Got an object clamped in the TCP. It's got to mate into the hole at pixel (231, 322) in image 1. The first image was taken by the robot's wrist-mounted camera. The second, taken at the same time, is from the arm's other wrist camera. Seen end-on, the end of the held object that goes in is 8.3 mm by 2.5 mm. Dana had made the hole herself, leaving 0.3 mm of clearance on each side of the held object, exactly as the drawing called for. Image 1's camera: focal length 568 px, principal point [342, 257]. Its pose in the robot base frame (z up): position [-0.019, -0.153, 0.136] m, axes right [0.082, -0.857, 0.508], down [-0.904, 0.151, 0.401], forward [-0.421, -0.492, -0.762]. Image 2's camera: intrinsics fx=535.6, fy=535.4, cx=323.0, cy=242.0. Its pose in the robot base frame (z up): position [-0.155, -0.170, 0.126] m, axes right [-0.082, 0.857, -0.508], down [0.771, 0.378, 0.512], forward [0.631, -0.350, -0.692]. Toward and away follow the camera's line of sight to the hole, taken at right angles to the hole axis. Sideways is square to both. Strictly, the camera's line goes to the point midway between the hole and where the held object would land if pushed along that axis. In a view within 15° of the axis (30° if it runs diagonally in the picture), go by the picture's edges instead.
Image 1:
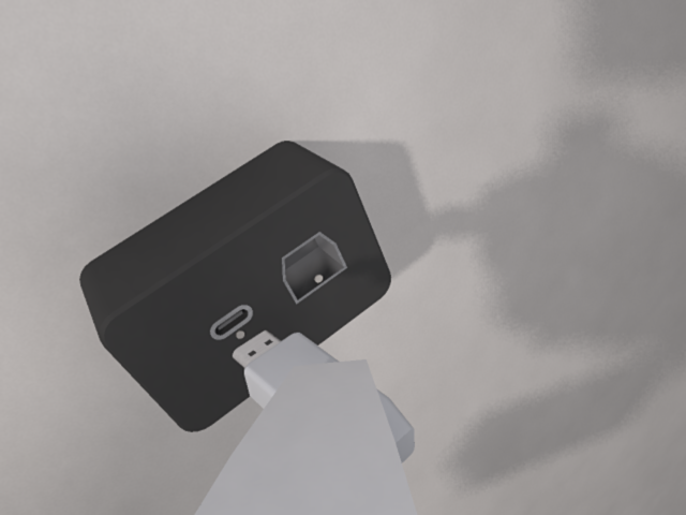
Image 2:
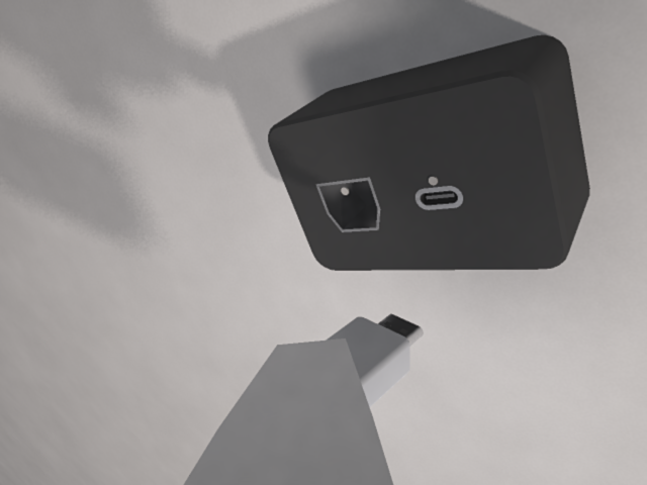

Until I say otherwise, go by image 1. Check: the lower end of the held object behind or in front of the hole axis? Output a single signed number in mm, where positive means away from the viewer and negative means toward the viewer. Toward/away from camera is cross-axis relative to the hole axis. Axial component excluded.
-14
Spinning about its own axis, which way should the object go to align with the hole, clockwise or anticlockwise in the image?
It should go anticlockwise.
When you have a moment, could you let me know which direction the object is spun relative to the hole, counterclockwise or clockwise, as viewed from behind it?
Clockwise
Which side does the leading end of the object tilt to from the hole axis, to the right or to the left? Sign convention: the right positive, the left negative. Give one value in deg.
-10.5
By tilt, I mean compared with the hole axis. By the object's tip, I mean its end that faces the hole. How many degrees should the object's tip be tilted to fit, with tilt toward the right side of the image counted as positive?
10.5°
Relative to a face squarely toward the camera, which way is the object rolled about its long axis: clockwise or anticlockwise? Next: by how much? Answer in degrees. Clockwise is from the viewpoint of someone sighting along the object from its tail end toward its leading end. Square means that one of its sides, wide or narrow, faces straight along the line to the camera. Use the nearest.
Clockwise, 26.0 degrees
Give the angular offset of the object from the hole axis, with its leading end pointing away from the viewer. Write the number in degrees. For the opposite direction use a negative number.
-8.2
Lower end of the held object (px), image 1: [250, 344]
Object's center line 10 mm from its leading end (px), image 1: [284, 371]
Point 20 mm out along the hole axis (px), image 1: [266, 369]
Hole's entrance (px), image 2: [438, 198]
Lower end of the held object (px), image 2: [406, 324]
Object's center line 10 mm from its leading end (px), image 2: [373, 350]
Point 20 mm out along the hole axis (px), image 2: [401, 245]
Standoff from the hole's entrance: 27 mm
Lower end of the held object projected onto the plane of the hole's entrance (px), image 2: [453, 251]
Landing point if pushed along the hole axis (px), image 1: [203, 280]
